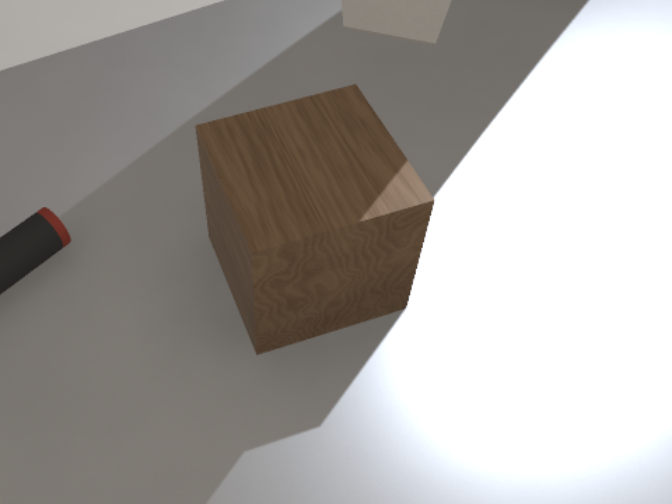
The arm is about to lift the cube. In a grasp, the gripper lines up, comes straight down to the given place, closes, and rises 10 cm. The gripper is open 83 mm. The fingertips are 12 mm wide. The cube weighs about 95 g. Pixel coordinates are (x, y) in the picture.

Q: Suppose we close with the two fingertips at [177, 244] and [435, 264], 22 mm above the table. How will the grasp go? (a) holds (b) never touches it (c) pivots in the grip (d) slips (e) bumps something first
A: a
